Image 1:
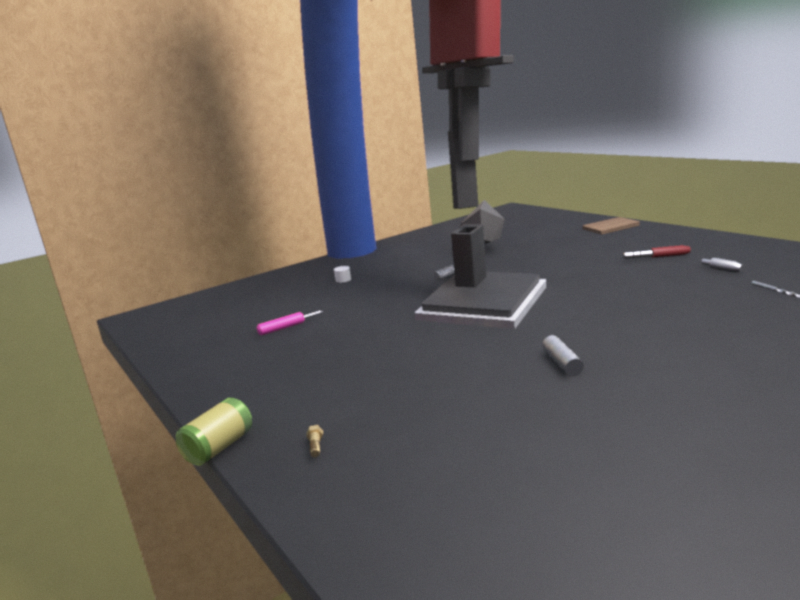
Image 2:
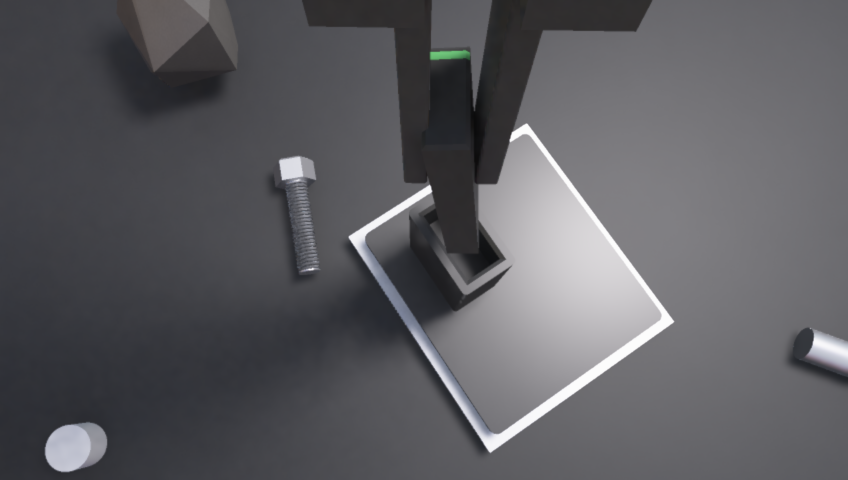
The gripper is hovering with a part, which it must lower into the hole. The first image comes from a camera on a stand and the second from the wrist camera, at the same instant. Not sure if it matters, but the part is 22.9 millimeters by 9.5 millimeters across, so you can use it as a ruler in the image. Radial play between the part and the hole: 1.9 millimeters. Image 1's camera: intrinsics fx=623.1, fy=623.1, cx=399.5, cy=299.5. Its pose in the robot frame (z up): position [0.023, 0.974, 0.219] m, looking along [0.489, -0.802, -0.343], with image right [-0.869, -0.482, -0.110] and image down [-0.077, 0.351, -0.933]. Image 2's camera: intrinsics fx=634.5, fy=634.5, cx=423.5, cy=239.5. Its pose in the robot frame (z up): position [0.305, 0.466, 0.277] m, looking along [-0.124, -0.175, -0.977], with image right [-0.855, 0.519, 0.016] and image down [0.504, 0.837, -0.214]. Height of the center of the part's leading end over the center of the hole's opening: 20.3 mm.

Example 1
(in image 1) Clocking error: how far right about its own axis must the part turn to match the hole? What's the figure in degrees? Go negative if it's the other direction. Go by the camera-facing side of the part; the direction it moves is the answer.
34.6
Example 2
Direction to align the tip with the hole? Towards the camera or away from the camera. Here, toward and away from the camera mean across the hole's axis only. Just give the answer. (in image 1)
towards
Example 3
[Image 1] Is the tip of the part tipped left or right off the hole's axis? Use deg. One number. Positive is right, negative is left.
-0.3
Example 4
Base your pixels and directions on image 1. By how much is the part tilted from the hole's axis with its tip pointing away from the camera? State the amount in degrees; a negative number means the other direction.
-8.6
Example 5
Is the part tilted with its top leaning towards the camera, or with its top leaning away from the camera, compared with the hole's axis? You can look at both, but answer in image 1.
away
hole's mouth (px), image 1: (467, 229)
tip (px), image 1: (465, 207)
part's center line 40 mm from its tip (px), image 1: (463, 165)
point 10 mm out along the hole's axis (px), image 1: (466, 218)
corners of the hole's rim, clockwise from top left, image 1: (455, 232), (465, 225), (478, 225), (468, 232)
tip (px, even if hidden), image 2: (463, 218)
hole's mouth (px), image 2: (461, 236)
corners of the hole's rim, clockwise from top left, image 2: (423, 214), (455, 194), (500, 258), (468, 279)
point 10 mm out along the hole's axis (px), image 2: (464, 229)
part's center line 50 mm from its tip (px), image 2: (453, 146)
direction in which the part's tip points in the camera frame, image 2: [0.10, 0.30, 0.95]
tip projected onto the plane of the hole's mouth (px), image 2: (458, 233)
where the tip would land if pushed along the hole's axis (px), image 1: (467, 228)
